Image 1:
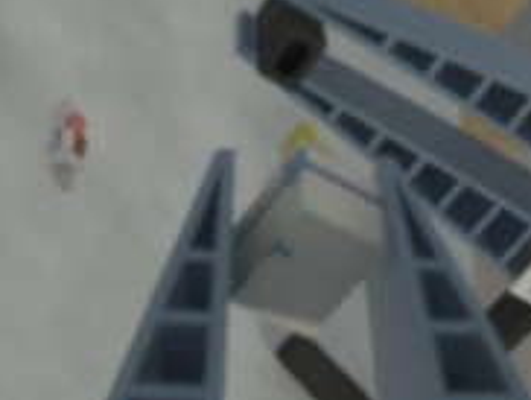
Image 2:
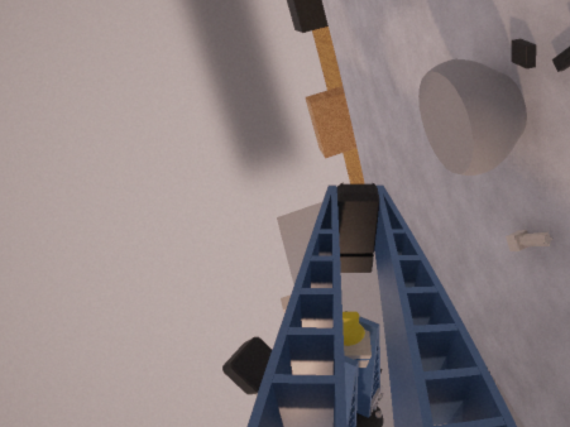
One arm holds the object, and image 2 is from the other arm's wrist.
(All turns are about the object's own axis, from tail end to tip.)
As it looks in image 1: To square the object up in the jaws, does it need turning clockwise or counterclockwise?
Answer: counterclockwise
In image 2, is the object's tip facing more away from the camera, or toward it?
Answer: toward
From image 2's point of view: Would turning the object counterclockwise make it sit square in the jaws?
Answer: no
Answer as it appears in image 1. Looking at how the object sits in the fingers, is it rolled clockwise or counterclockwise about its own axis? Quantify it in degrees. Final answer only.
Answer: clockwise, 29 degrees
